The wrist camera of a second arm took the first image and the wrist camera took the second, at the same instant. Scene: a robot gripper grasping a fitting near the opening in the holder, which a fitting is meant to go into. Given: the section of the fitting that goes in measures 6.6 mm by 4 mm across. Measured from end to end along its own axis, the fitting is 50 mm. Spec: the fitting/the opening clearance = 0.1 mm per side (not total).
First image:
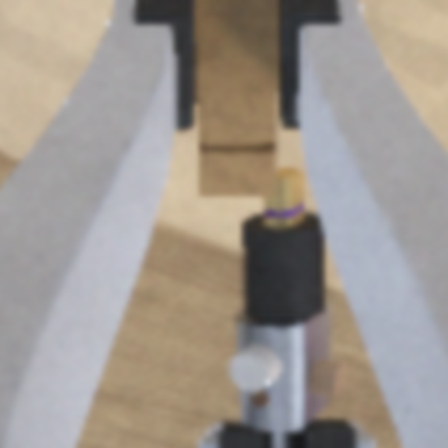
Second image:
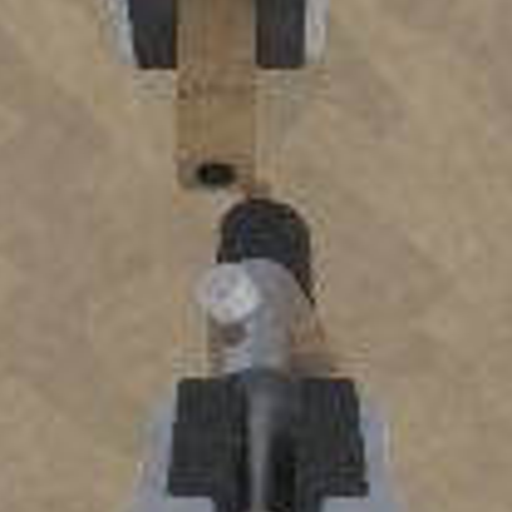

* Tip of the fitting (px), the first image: [283, 173]
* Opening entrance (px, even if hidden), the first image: [237, 167]
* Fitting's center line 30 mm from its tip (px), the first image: [285, 382]
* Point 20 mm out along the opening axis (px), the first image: [238, 273]
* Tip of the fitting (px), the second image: [264, 201]
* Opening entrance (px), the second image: [215, 174]
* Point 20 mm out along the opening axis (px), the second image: [213, 335]
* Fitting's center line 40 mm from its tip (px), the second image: [267, 454]
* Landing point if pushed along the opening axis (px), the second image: [264, 180]
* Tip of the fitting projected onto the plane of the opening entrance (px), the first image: [283, 157]
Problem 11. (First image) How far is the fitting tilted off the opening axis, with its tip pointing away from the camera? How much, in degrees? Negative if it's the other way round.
29
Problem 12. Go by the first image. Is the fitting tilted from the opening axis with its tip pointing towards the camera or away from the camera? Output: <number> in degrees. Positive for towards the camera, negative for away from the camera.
-29
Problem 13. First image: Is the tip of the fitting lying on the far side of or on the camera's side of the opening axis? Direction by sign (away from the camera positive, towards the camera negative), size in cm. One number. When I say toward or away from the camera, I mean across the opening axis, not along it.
0.19
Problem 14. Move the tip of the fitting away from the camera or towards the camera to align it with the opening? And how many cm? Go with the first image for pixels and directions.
Towards, 0.19 cm
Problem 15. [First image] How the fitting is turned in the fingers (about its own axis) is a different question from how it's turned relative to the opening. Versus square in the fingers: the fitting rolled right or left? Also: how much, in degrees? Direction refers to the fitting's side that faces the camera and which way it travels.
Hard to tell from this view: somewhere between 47° left and 17° left. A closer look or another angle would help.
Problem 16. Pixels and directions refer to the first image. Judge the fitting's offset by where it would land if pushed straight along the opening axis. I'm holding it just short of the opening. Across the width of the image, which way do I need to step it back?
To the left.
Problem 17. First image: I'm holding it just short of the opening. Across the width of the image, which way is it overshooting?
To the right.
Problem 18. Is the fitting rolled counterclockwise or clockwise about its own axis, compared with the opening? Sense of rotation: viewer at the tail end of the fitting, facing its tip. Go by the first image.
Counterclockwise
